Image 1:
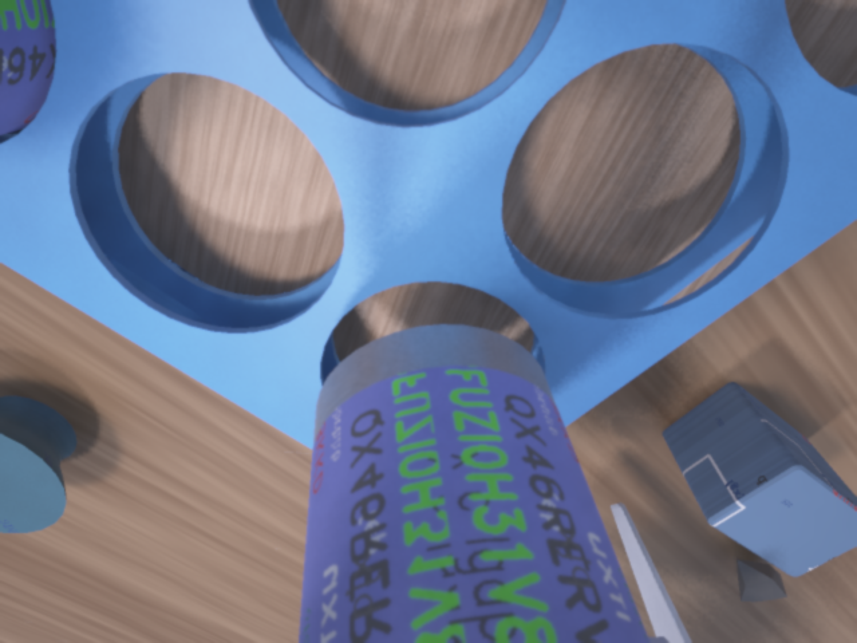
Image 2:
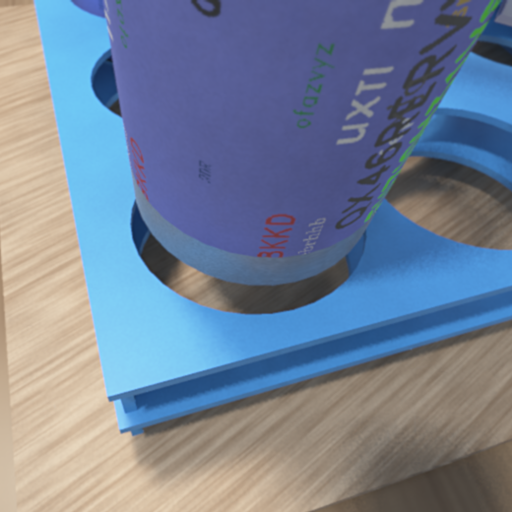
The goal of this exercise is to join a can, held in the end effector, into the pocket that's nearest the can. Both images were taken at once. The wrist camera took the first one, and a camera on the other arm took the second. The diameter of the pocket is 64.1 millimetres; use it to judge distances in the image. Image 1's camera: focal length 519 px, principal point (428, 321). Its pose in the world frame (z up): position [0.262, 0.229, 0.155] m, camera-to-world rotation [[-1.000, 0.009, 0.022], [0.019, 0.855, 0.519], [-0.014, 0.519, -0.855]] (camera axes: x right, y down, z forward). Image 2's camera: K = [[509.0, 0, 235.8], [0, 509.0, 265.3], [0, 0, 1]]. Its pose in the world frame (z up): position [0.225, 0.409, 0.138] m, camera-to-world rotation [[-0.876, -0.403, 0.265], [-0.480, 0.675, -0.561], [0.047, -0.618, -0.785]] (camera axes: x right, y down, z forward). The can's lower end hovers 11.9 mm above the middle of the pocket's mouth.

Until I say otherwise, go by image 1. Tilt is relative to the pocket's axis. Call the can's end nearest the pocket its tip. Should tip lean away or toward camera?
away
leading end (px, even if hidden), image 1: (432, 407)
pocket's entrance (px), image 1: (432, 381)
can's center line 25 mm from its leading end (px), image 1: (445, 491)
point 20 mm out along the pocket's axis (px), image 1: (432, 430)
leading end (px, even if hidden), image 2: (254, 181)
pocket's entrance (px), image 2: (249, 215)
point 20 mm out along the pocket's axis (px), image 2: (254, 158)
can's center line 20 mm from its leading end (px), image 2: (264, 126)
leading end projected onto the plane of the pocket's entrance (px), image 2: (250, 214)
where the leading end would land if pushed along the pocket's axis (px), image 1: (433, 379)
